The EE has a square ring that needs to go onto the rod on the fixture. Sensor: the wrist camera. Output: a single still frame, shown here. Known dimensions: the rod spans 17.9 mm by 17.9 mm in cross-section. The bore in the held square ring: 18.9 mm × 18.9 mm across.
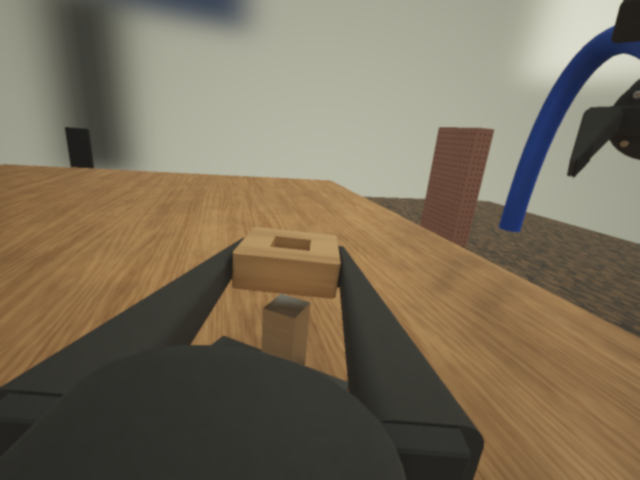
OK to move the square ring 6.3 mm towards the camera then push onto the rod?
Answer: No. Twist the square ring 22° clockwise, as seen from its back end. Then make that move, and push it straight on.

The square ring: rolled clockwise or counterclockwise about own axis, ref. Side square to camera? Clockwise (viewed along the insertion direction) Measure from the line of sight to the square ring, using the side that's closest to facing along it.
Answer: clockwise

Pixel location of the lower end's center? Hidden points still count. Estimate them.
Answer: (288,273)

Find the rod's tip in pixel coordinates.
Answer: (287,305)

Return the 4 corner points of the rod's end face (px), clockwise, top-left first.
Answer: (262,308), (280,293), (310,302), (294,318)

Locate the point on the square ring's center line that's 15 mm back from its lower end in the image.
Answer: (291,246)

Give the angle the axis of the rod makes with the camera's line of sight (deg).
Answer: 60°

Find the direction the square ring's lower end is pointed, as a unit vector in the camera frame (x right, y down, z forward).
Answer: [-0.11, 0.95, 0.28]

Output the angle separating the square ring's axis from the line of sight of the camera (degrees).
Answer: 67°

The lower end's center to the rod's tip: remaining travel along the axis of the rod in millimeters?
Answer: 14.6 mm

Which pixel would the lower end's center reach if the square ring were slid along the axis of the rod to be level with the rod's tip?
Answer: (287,299)
